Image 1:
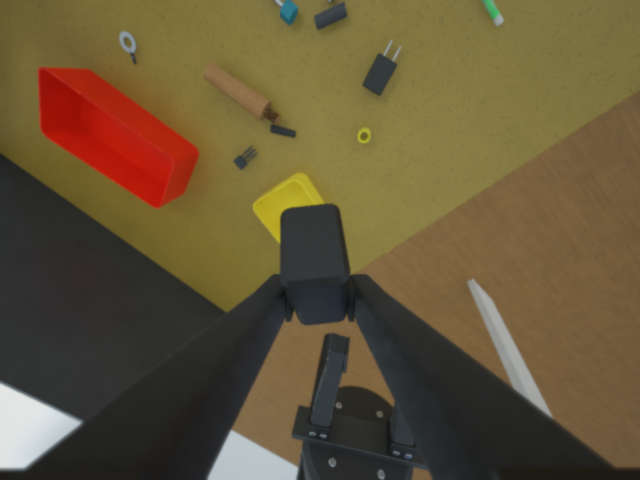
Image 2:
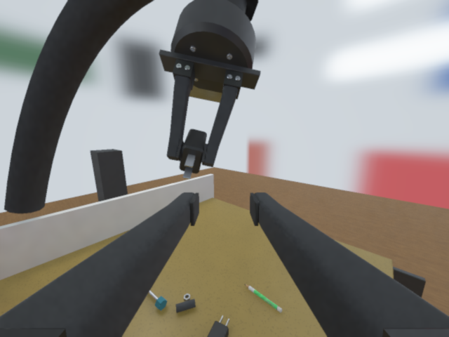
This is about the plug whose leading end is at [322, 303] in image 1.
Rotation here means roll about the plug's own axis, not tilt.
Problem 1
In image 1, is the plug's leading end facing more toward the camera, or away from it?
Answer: away
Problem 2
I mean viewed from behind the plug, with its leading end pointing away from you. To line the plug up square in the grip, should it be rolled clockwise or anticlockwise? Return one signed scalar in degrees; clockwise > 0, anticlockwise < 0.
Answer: 5
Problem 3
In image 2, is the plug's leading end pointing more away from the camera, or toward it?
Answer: toward
